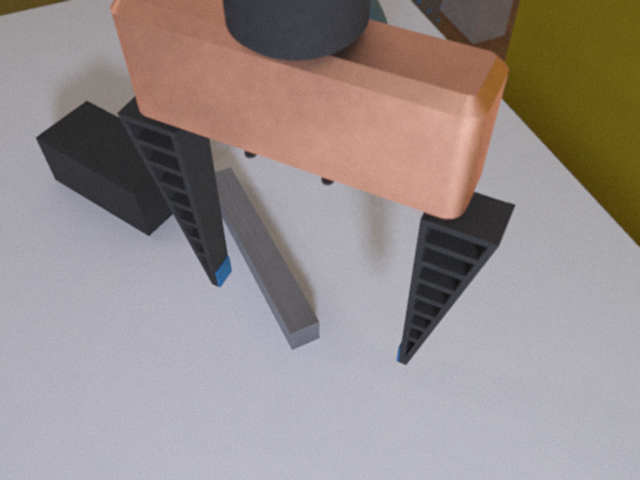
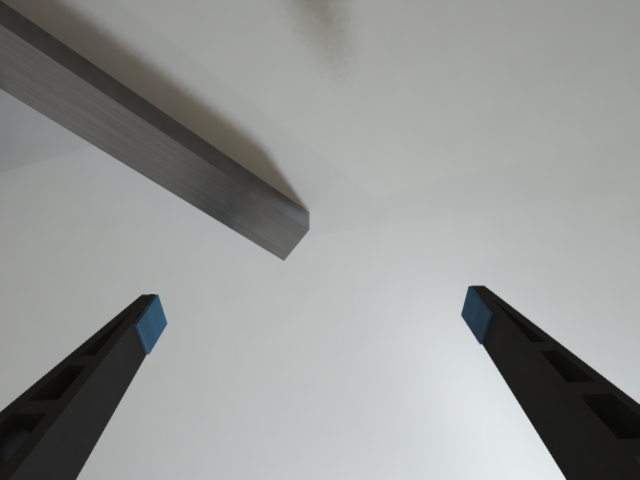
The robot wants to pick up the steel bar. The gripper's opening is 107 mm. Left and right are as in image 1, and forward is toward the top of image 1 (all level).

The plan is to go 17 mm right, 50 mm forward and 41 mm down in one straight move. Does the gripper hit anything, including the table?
Yes.
